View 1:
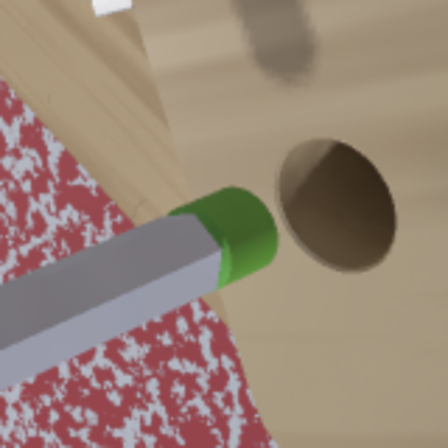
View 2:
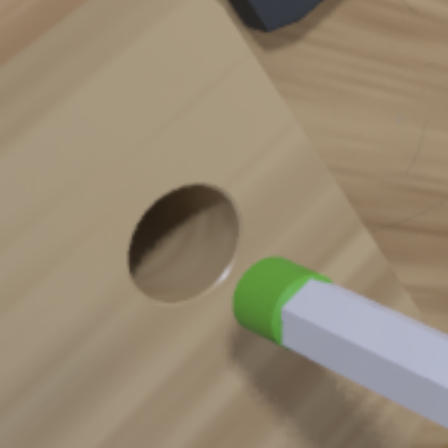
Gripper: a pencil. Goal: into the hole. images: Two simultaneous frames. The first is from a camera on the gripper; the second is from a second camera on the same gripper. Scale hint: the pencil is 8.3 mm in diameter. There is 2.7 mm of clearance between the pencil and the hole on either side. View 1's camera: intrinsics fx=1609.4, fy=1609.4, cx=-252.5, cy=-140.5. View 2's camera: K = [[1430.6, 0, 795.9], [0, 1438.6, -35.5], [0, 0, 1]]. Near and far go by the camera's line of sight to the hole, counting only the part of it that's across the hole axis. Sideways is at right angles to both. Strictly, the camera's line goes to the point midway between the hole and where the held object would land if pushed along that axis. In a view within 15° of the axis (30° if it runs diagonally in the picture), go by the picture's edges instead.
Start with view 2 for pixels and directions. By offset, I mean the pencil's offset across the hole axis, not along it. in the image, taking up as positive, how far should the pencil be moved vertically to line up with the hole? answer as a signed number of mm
+1.1 mm

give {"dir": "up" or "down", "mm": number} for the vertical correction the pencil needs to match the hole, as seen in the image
{"dir": "up", "mm": 1.1}

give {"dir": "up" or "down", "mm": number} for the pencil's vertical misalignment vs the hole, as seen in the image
{"dir": "down", "mm": 1.1}

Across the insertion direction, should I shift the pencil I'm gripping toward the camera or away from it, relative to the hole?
I should shift it toward the camera.
